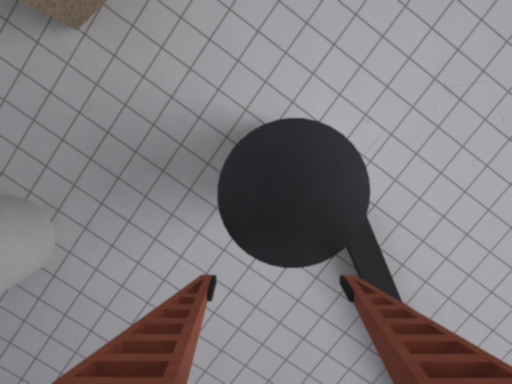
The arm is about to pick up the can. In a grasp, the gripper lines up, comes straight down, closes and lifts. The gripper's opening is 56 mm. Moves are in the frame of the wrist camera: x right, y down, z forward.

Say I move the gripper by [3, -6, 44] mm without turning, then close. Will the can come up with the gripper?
No

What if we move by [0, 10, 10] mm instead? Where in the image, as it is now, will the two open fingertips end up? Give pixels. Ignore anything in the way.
[218, 294] and [334, 294]

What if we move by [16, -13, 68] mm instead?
[253, 232] and [338, 232]
